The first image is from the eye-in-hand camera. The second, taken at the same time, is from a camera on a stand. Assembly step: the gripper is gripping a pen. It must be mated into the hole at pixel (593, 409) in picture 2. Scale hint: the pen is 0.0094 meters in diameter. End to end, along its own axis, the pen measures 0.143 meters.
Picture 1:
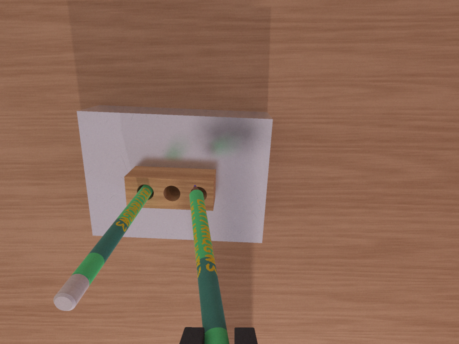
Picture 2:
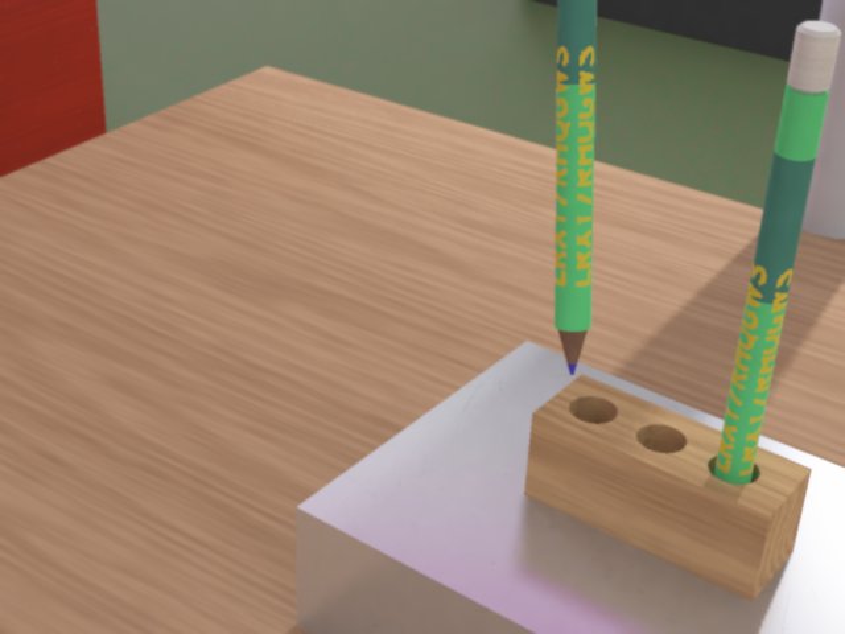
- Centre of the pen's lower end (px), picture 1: x=194, y=185
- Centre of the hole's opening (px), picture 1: x=198, y=194
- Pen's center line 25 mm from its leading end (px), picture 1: x=197, y=205
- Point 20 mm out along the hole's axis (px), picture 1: x=195, y=205
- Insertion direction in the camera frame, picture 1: [0.02, -0.33, 0.95]
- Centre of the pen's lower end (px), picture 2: x=572, y=374
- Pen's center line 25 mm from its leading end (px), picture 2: x=573, y=281
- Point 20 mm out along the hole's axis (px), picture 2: x=601, y=348
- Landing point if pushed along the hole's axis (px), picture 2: x=565, y=434
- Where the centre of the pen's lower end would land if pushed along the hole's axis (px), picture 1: x=198, y=176

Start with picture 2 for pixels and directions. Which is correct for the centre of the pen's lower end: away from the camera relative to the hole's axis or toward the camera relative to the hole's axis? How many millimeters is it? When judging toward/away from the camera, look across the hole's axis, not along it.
13.9 mm toward

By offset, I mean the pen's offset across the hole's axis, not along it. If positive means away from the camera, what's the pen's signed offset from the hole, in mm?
-13.9 mm

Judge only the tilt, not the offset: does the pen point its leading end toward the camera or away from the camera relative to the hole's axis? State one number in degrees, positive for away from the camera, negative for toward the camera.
-14

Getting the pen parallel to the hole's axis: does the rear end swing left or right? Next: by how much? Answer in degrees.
6° right

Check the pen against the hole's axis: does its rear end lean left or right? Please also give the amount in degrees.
6° left

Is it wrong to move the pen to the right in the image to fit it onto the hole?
No

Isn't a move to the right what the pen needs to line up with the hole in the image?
Yes
